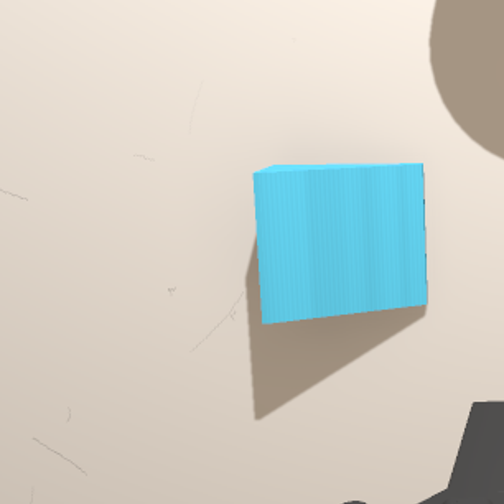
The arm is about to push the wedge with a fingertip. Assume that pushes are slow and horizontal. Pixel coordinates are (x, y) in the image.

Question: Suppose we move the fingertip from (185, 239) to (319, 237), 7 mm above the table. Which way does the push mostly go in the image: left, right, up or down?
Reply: right

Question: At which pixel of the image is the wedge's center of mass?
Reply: (327, 239)

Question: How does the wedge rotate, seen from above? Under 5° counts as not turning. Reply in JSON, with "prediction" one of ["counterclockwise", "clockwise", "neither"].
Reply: {"prediction": "neither"}
